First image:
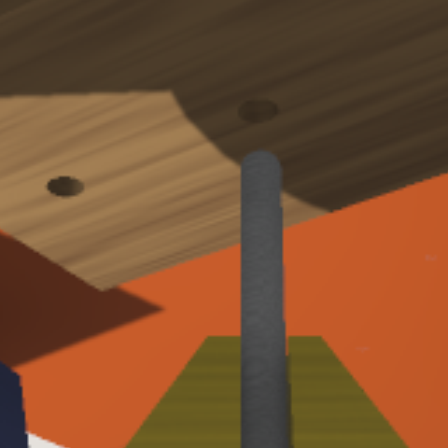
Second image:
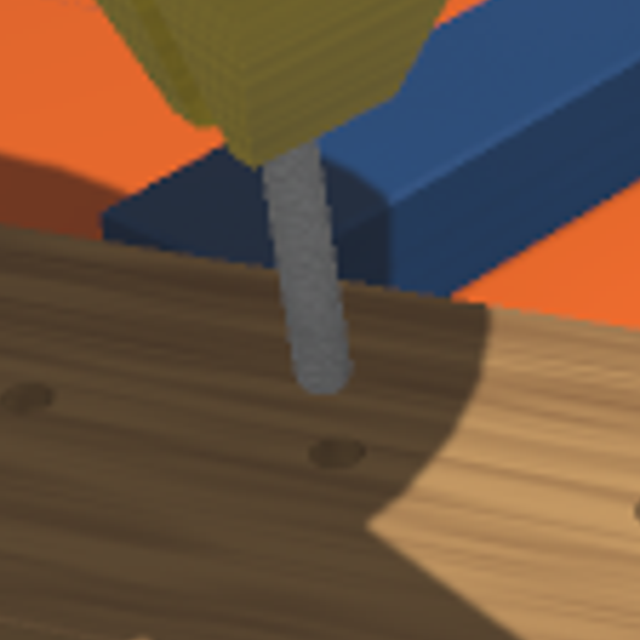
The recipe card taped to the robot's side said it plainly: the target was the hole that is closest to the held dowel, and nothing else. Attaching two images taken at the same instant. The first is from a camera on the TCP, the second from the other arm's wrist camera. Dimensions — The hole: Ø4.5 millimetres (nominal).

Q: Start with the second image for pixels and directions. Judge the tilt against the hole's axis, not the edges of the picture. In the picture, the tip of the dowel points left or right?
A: right
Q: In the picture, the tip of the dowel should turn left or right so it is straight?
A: left
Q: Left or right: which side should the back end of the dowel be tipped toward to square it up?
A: Right
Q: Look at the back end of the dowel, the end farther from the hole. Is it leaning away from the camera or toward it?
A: Toward it
